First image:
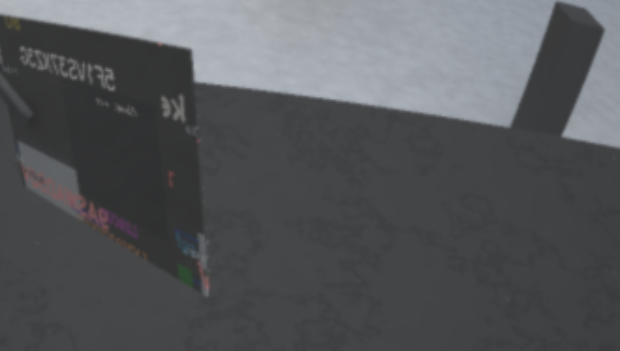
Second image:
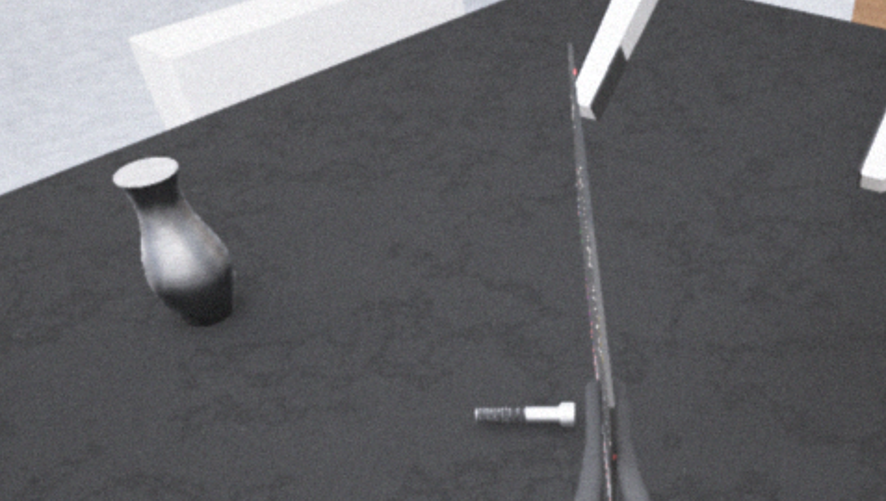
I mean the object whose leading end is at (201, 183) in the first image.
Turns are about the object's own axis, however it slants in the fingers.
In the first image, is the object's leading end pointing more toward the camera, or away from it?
Toward
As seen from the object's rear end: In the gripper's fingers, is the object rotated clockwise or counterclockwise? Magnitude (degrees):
Counterclockwise, 2°
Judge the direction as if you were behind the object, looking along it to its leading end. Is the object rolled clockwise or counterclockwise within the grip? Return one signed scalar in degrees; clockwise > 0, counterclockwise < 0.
-2
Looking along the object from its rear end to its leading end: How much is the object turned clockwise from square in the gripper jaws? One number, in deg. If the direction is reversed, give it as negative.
-2
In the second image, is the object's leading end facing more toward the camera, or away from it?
Away
